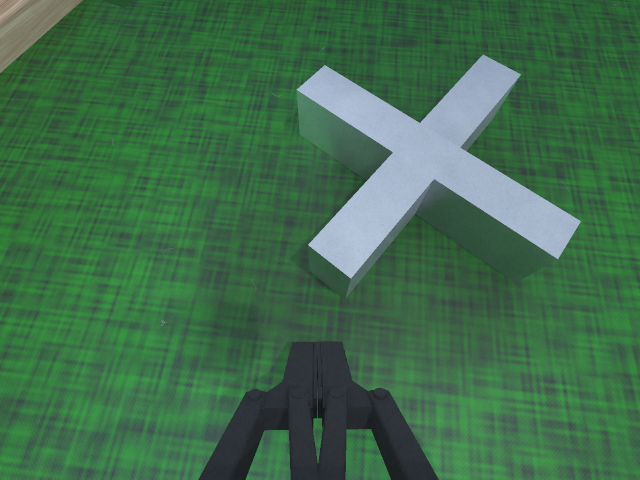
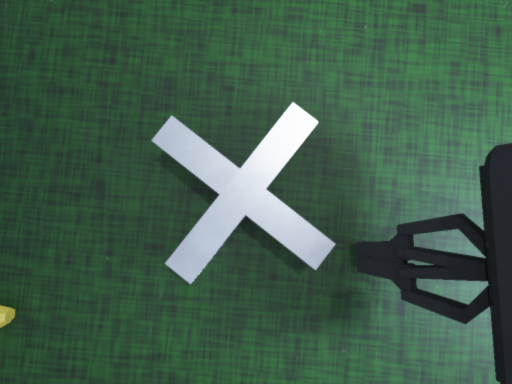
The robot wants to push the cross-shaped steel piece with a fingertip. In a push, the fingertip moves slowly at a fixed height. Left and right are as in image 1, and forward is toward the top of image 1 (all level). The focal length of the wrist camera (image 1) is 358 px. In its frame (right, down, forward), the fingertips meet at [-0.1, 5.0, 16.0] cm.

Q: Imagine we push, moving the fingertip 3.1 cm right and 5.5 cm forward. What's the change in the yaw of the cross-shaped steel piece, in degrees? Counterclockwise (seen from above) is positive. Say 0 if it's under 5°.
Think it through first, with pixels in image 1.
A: The push goes from [317, 350] to [378, 238].
In image 1, it goes mostly up.
The center of mass is at [417, 170]. Projected to the push's height, it's at [412, 181].
The push's line passes through the center of mass.
Pushing up, through the center of mass, slides it with almost no turn.
Answer: 0
